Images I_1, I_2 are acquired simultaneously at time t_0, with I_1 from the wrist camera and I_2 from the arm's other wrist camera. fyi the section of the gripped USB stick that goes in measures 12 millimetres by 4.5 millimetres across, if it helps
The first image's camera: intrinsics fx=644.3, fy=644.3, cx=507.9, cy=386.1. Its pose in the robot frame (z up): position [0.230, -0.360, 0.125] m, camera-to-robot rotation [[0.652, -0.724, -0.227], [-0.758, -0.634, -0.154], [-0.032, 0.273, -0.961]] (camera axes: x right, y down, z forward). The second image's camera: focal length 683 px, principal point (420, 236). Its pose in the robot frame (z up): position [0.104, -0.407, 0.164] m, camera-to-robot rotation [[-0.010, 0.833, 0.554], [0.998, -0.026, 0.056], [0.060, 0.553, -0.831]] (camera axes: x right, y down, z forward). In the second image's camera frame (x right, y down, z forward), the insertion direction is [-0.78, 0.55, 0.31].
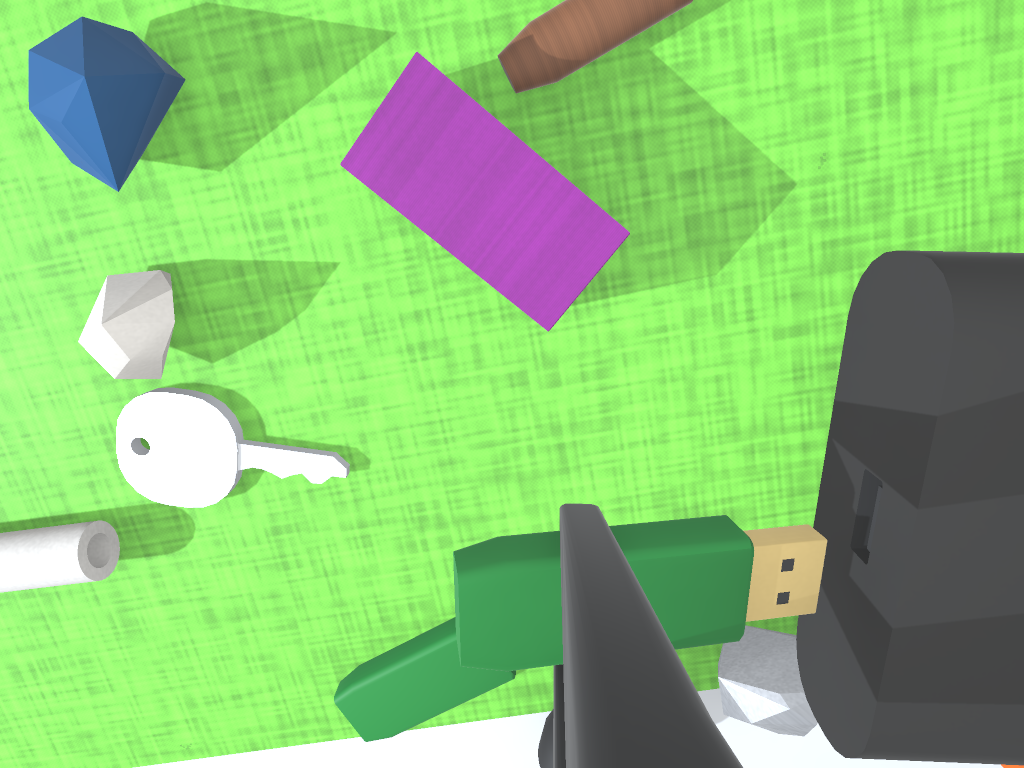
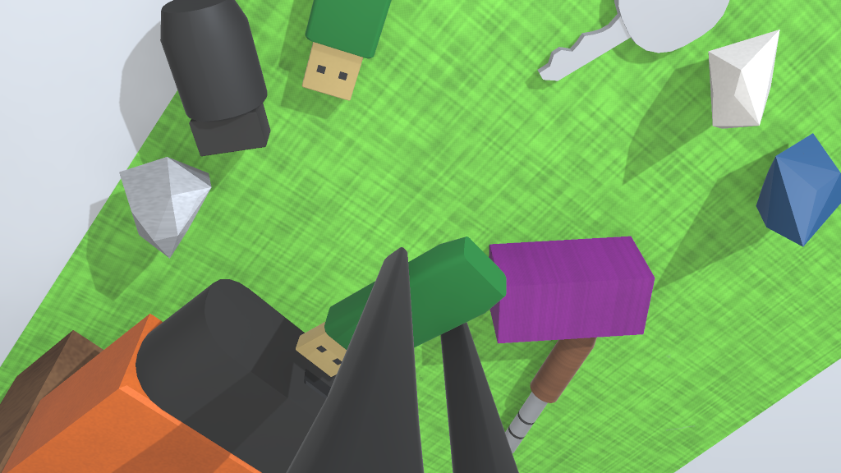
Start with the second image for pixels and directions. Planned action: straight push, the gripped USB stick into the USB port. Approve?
No. Tilt the gripped USB stick's back end 5 degrees toward the top of the picture and 11 degrees further from the camera, pivoting on its tip. Move the gripped USB stick 7.3 mm toward the bottom of the picture and 4.5 mm further from the camera. Then push it straight in.
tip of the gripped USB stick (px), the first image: (812, 568)
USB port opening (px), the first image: (865, 516)
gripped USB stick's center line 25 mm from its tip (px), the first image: (646, 587)
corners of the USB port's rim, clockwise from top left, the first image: (864, 467), (883, 482), (867, 565), (850, 547)
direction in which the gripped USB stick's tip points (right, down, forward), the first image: [0.99, -0.06, 0.16]
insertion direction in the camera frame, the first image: [1.00, 0.03, -0.03]
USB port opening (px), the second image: (322, 388)
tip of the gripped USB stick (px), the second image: (315, 356)
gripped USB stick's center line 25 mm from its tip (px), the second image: (392, 316)
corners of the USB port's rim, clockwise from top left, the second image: (305, 367), (339, 394), (339, 409), (303, 382)
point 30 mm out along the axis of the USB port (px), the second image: (416, 326)
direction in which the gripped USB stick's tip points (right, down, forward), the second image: [-0.75, 0.44, 0.49]
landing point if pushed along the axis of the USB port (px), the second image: (297, 368)
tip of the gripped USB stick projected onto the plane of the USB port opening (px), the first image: (854, 569)
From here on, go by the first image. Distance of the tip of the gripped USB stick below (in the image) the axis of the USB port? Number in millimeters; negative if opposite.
+7.3
